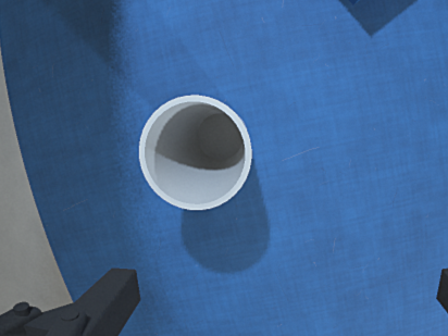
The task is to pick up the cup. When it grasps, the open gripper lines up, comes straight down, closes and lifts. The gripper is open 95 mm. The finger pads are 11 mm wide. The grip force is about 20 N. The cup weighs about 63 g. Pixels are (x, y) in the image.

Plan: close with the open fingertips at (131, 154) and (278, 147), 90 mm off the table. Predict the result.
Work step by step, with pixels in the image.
Way in: clear.
The fingers overlap it by 19 mm from their tips.
Width at the pads: 65 mm
Once gripped, the pads press on it head-on.
Weight: about 63 g
Center of mass: (210, 143), 2 mm horizontally from the middle of where it's gripped
The pads can hold that.
Answer: It's held firmly, and lifts cleanly.
